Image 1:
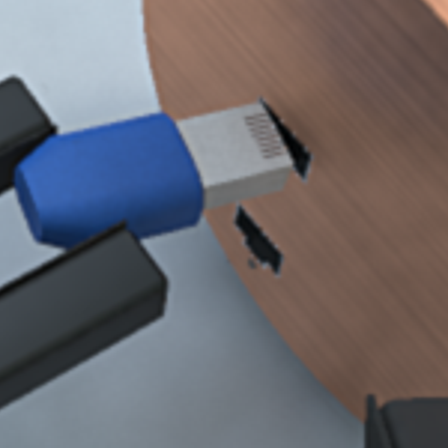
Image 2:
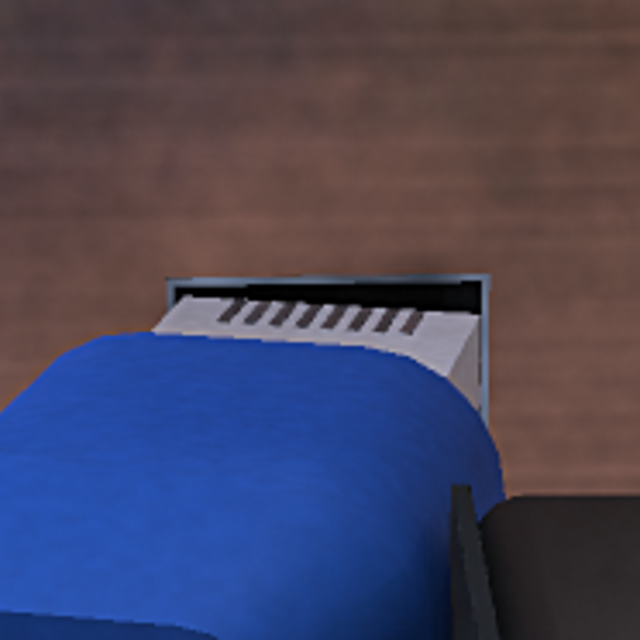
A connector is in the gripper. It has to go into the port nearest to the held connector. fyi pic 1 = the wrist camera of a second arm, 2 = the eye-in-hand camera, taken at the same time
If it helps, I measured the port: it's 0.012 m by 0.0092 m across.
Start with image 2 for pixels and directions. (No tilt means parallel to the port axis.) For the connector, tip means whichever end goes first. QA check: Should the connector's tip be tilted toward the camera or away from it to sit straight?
The tip should be tilted 9.2° toward the camera.

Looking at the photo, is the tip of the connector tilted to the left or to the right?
To the right.

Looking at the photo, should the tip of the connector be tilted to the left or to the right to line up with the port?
To the left.
